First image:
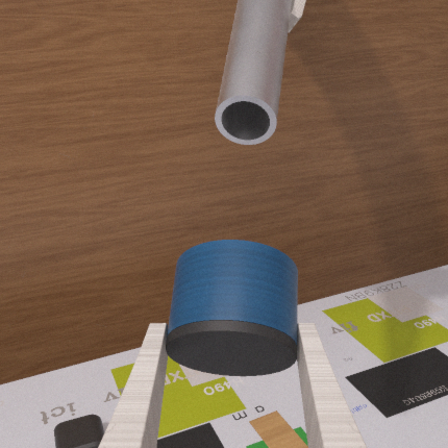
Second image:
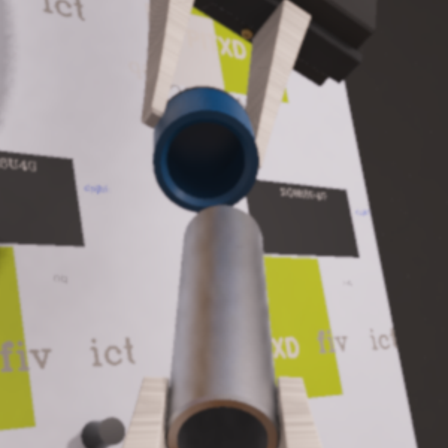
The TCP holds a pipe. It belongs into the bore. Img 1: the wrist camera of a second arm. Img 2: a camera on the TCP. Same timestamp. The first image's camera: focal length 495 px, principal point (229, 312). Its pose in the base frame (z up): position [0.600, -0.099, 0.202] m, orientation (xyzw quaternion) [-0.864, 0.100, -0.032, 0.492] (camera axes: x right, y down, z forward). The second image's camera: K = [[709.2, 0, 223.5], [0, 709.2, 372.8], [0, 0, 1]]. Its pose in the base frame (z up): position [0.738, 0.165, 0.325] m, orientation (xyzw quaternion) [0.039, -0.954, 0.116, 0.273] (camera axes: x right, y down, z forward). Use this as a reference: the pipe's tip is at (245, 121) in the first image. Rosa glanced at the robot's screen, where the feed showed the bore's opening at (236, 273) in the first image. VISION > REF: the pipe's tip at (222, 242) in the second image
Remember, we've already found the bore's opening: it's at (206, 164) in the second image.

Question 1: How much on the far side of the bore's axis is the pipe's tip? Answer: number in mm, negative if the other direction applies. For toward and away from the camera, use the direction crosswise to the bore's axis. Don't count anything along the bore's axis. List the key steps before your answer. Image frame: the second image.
The second image: tip at (222, 242), bore at (206, 164)
The first image: tip at (245, 121), bore at (236, 273)
Let g be the gap along the axis, d the offset away from the second image's camera, and s the offset to the right in the second image
s ≈ 1.7 mm
In the second image it looks 21.3 mm out along the axis: 0.37 g + 0.93 d - 0.01 s = 21.3
In the first image it looks 53.6 mm out along the axis: 0.87 g - 0.39 d + 0.29 s = 53.6
Solving: g = 60.5 mm, d = -1.2 mm
So: -1.2
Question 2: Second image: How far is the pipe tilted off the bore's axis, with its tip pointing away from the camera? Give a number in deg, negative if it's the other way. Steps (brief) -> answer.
If it were straight, the pipe would be seen about 28° from end-on
It's seen about 27° from end-on
Its back end leans 28 - 27 = 1° toward the camera, so its tip points away from the camera
So: 1
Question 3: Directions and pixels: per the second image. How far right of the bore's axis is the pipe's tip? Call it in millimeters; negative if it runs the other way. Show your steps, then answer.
Tip at (222, 242), bore at (206, 164)
Gap along the axis ≈ 60.3 mm
Pushed straight in, it lands at (210, 160)
Its miss has a component of 4.8 px right
Scale that way ≈ 2.89 px/mm
Offset = 4.8 / 2.89 = 1.7 mm
So: 1.7
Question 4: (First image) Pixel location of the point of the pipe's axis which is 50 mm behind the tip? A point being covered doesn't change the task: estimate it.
(260, 31)
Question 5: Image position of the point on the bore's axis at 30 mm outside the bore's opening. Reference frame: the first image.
(242, 194)
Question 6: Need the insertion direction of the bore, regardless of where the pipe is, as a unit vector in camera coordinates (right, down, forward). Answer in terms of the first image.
[-0.07, 0.91, -0.41]
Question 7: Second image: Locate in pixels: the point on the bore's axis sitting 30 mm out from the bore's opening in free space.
(211, 200)
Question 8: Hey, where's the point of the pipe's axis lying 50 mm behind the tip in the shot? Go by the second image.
(222, 346)
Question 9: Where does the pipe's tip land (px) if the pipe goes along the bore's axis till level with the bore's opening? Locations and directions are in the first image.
(234, 269)
